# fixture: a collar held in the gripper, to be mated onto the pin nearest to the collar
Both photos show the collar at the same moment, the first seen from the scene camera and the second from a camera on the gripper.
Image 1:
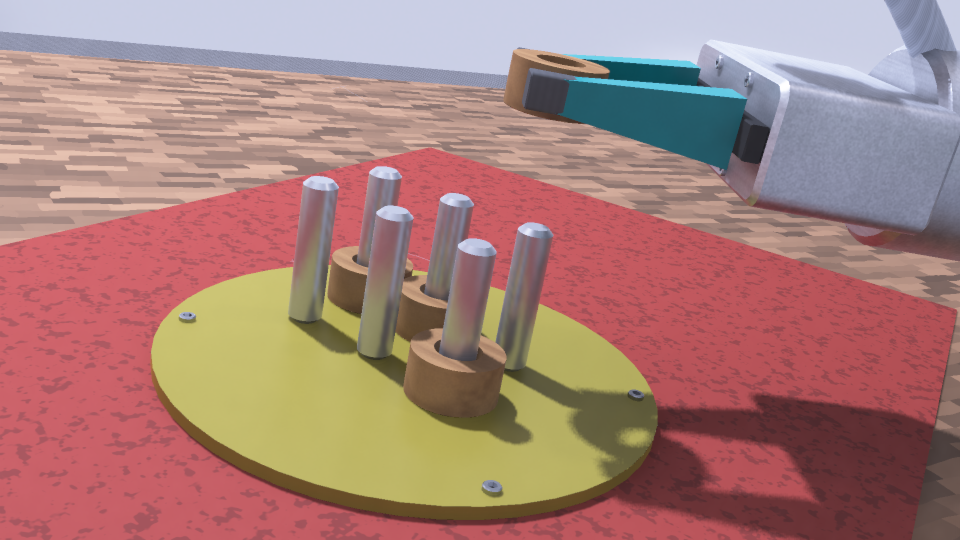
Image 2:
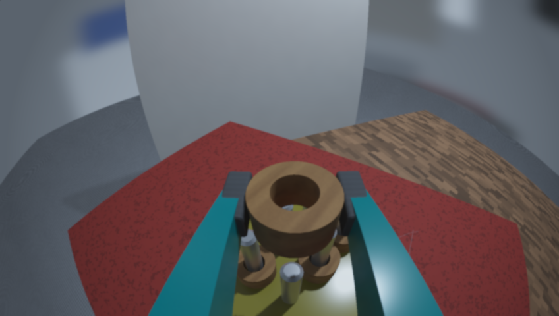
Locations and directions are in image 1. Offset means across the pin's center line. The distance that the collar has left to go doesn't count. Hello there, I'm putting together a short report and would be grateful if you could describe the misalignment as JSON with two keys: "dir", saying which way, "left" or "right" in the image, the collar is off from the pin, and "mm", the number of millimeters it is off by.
{"dir": "left", "mm": 3.4}
